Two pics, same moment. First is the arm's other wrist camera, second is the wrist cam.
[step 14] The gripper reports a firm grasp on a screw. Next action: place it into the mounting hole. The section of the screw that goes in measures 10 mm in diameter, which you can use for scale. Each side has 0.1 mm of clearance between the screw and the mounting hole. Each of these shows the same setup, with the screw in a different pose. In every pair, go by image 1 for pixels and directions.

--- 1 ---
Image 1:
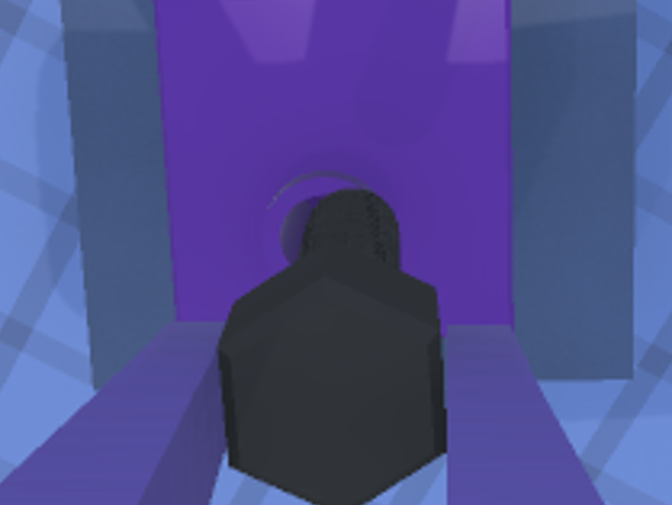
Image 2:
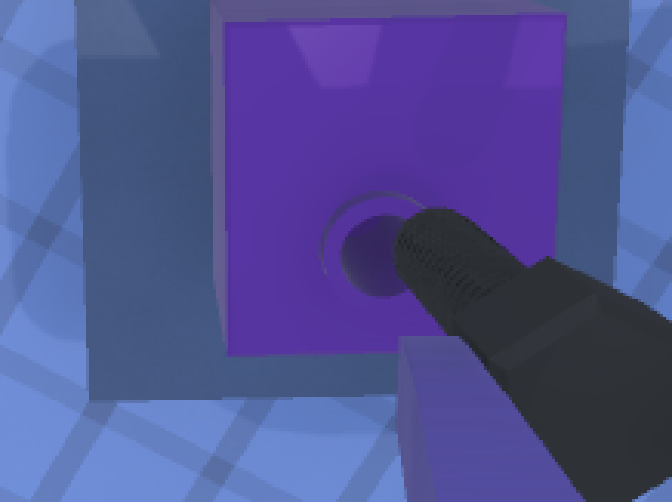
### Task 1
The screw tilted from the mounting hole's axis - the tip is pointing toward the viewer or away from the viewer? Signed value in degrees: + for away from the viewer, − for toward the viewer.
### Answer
3
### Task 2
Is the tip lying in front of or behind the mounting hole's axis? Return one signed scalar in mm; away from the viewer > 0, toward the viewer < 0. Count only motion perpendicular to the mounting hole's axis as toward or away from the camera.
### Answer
-4

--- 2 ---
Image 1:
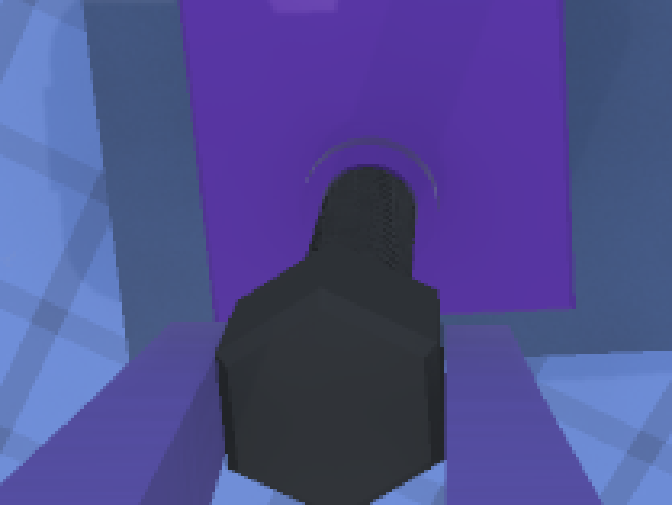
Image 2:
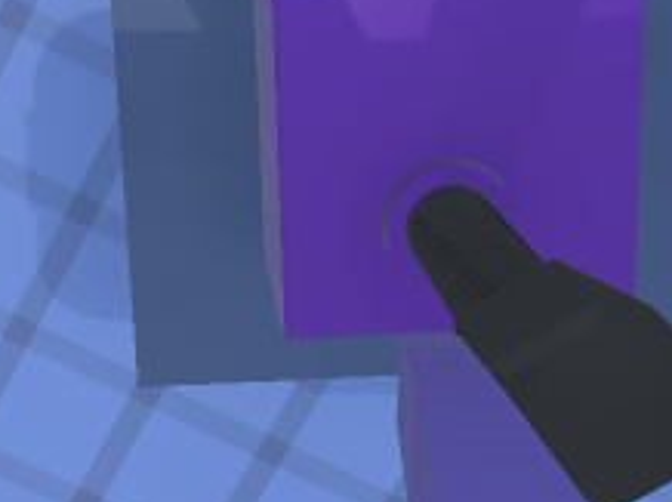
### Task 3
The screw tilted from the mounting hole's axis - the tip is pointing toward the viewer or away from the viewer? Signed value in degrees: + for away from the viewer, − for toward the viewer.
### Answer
0
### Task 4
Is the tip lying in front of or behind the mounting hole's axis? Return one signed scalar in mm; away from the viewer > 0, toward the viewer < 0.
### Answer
0

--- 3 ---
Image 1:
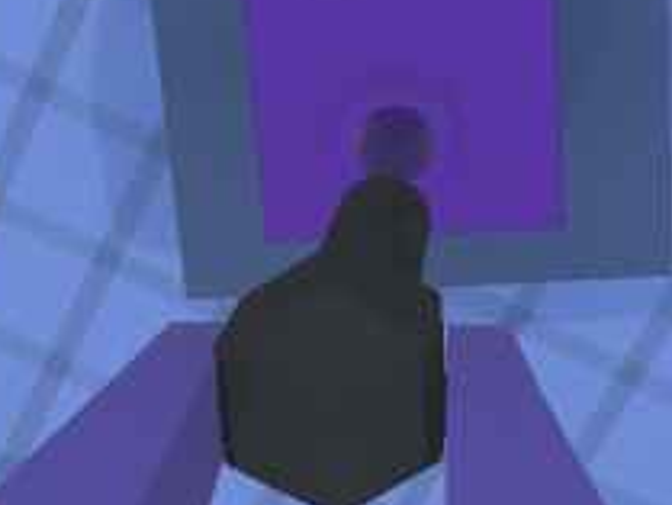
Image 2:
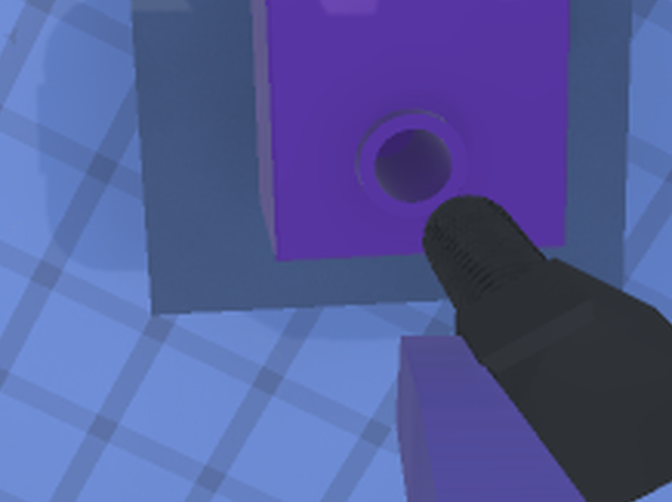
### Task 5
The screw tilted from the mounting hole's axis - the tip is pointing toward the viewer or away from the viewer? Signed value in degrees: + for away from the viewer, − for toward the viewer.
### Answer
1
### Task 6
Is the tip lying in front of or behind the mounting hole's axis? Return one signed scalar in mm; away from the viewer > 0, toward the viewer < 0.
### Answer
0

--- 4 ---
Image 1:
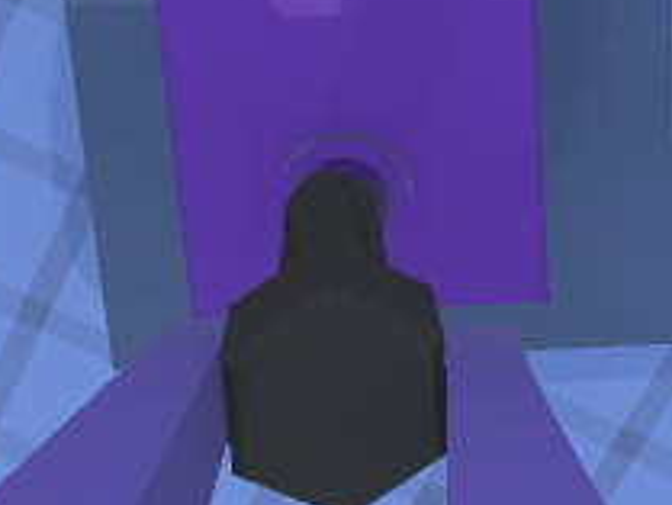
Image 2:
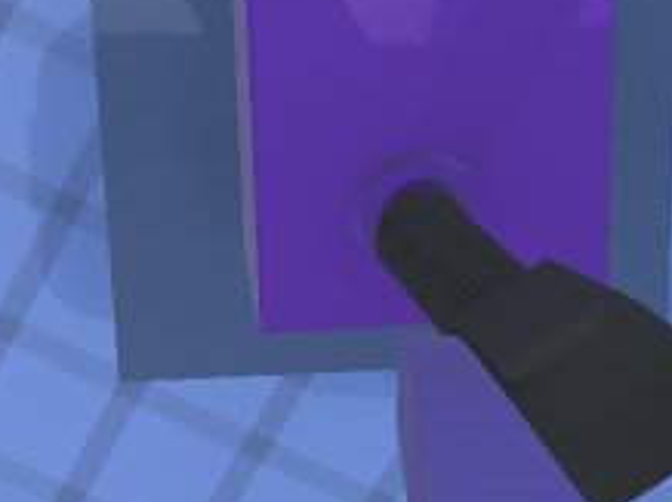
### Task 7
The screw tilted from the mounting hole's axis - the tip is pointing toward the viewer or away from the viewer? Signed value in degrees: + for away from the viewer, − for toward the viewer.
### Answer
2
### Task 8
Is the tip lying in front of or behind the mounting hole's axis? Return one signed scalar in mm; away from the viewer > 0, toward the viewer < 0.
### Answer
1

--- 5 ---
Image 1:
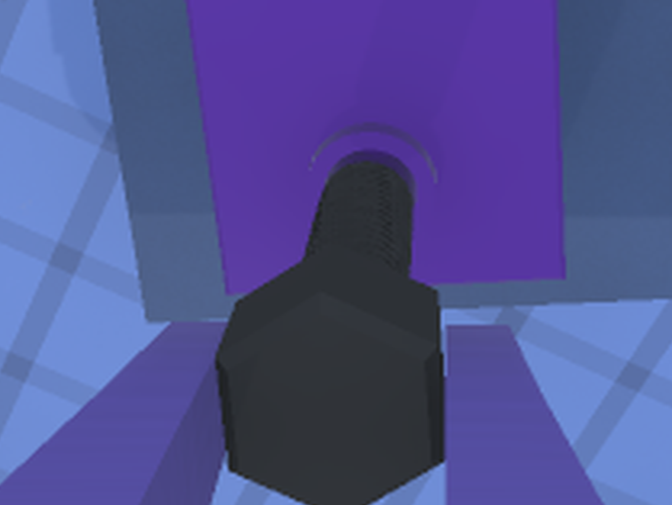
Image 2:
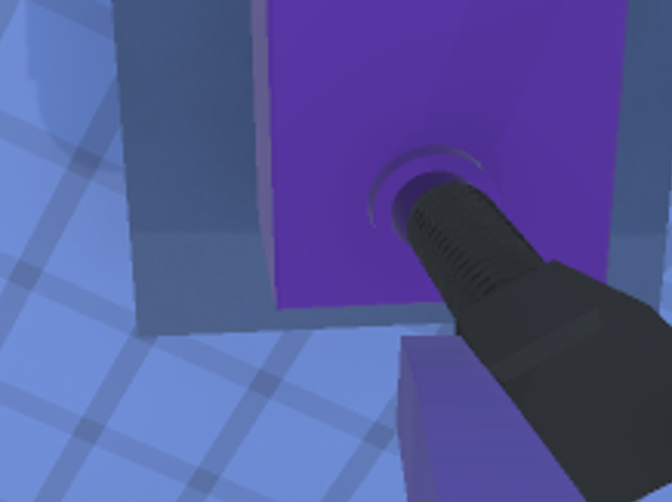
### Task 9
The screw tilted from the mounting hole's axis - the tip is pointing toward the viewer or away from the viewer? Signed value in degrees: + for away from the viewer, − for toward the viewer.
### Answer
5
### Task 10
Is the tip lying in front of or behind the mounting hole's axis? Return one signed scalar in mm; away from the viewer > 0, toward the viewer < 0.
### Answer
-2

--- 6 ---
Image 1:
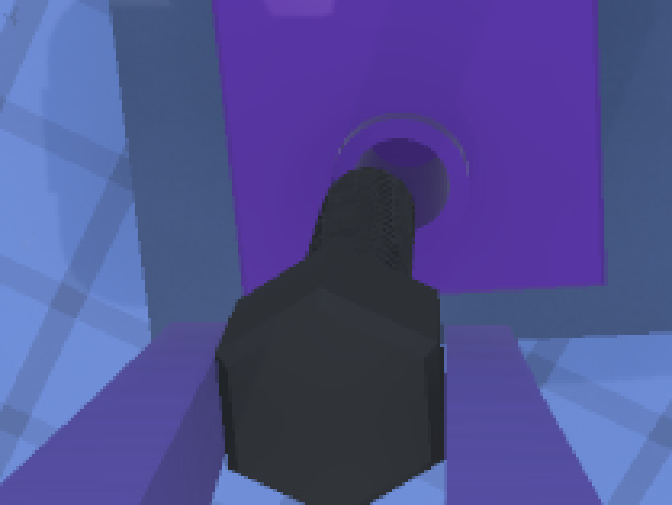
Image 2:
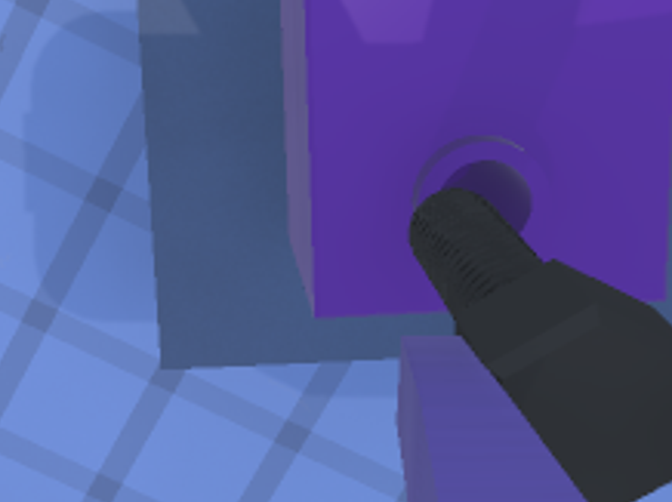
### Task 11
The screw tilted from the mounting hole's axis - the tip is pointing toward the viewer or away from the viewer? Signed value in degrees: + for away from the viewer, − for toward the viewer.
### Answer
0
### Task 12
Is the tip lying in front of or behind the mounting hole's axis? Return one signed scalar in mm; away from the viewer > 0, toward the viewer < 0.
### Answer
3
